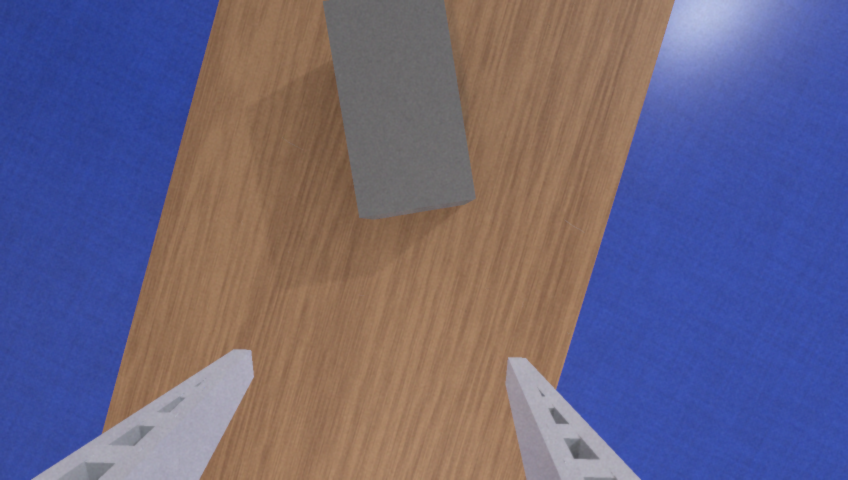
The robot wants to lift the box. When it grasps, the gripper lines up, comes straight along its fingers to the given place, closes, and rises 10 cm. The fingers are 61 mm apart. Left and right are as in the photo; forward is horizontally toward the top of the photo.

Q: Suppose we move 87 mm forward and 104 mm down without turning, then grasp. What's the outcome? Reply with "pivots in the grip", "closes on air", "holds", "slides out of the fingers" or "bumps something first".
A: holds
